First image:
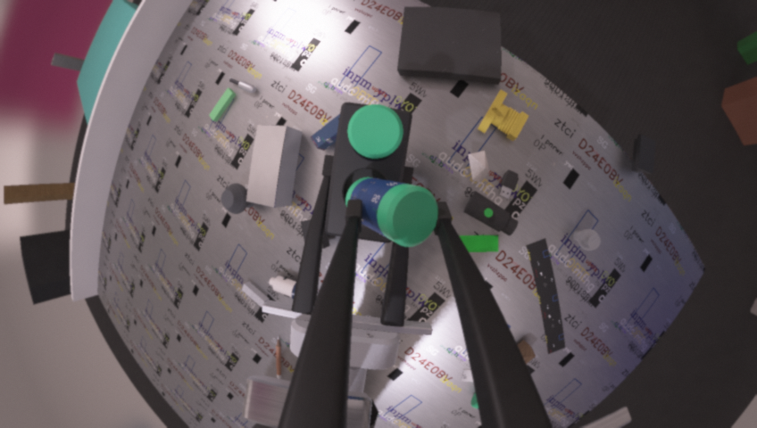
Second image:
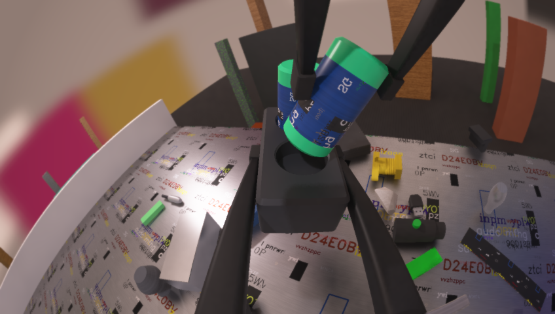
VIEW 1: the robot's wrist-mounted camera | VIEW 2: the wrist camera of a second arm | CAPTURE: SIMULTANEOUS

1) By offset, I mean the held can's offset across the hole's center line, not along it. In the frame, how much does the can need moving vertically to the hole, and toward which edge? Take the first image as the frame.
3.3 mm, toward the top edge
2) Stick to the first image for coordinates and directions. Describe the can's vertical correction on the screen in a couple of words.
Move it up
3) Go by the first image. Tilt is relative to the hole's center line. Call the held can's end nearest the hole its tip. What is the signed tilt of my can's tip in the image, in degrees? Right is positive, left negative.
-26°
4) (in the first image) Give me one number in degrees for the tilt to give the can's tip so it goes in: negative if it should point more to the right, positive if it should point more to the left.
-26°
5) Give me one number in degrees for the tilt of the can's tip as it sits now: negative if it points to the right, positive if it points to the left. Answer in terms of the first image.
+26°
